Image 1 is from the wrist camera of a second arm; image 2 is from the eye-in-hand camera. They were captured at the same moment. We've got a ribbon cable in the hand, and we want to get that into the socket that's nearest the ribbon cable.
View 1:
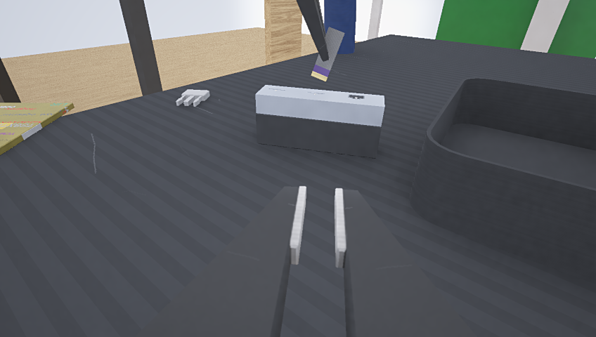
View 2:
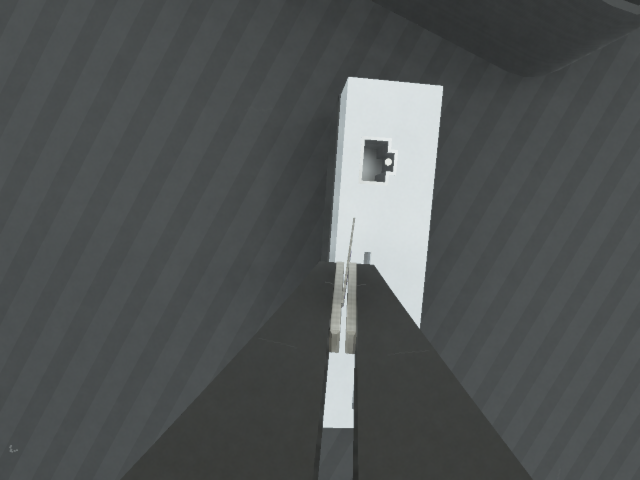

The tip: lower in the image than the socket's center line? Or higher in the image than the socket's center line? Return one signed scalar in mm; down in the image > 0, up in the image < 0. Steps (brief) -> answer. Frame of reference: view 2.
Tip at x=346, y=281, socket at x=365, y=277
Gap along the axis ≈ 10.8 mm
Pushed straight in, it lands at x=341, y=274
Its miss has a component of 3.1 px up in the image
Scale that way ≈ 3.18 px/mm
Offset = 3.1 / 3.18 = 1.0 mm
Final answer: -1.0

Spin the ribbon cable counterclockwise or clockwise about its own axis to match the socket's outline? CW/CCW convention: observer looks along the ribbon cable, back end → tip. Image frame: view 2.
counterclockwise

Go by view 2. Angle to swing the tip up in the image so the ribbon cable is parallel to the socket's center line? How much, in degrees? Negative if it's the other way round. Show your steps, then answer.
Tip at x=346, y=281
30 mm back along its center line: x=347, y=268
If it were straight, that would be at x=367, y=314
The difference has a component of 44.6 px up in the image
At about 5.0 px/mm, that's 44.6 / 5.0 = 8.9 mm
Its back end leans asin(8.9 / 30) = 17° that way, so its tip points down in the image
Final answer: +17
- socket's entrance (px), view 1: x=315, y=92
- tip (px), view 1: x=318, y=78
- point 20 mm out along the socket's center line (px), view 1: x=317, y=69
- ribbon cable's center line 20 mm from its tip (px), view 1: x=326, y=56
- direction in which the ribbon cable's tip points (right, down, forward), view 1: [-0.34, 0.84, 0.42]
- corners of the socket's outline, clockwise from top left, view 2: x=364, y=251, x=370, y=252, x=366, y=301, x=360, y=301
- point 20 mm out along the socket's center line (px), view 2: x=380, y=292
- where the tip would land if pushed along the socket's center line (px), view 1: x=317, y=90

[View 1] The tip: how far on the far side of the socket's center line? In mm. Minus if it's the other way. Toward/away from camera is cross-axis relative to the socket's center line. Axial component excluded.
+7.5
